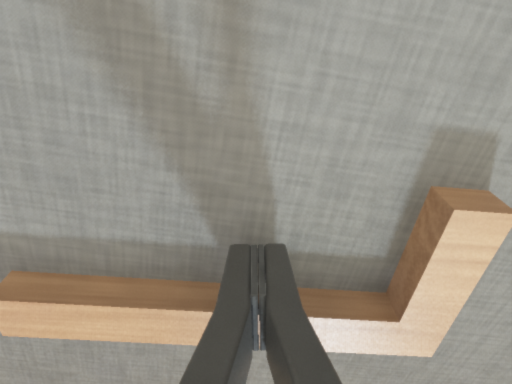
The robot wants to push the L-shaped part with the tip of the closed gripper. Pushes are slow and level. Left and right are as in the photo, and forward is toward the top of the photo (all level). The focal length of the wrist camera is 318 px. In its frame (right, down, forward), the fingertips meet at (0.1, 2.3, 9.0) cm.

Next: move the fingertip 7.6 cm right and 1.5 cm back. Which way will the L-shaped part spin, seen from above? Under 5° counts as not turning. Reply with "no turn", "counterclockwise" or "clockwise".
clockwise

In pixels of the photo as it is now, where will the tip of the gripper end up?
(503, 308)

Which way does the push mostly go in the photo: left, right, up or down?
right

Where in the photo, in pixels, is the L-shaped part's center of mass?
(272, 303)
